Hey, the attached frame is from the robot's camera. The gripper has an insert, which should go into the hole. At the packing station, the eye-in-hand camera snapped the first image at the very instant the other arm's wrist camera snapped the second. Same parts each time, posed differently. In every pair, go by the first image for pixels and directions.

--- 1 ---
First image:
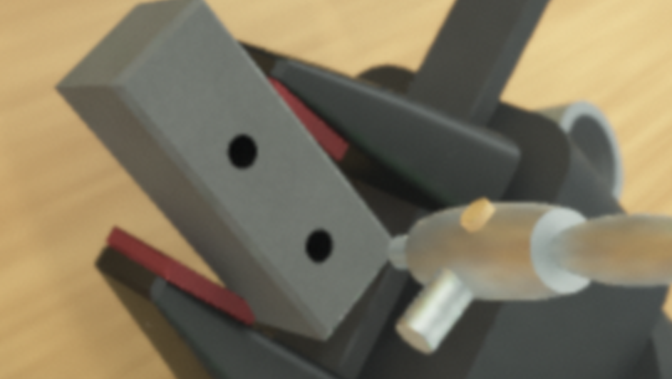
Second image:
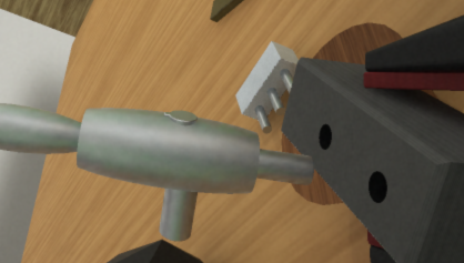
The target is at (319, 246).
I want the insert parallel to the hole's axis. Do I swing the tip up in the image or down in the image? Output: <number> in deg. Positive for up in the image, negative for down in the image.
5

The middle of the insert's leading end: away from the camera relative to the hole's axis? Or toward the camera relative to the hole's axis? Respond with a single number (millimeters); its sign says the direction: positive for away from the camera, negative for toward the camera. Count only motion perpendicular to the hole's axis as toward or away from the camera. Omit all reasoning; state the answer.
3
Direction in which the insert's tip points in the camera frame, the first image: [-0.35, 0.17, 0.92]
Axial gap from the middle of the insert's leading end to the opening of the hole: 11 mm

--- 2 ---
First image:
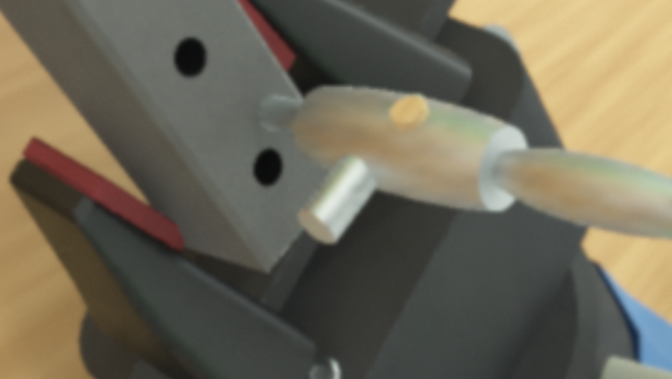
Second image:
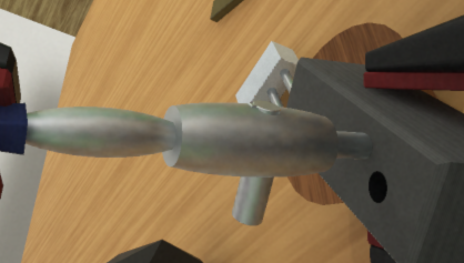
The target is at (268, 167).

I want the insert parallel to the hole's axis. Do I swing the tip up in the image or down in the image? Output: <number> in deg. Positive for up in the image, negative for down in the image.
-4

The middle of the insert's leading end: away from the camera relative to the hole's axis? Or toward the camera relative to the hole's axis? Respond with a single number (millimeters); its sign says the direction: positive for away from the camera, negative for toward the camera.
-1
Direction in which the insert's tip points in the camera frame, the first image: [-0.67, -0.13, 0.73]
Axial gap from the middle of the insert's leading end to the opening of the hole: 0 mm

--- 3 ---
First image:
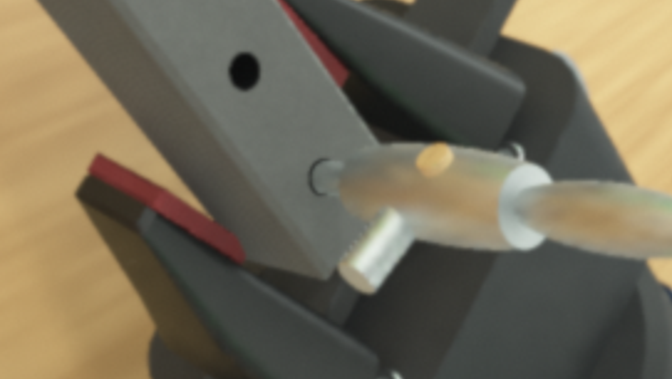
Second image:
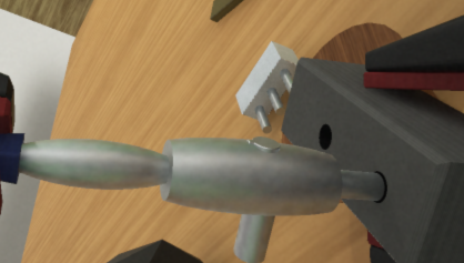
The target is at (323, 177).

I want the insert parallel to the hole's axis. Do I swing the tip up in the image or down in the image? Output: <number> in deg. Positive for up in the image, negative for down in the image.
0

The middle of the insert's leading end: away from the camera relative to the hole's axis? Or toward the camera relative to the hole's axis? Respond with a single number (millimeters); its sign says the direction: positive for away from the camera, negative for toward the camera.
0
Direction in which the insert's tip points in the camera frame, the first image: [-0.54, 0.00, 0.84]
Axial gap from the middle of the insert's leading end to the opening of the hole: 0 mm
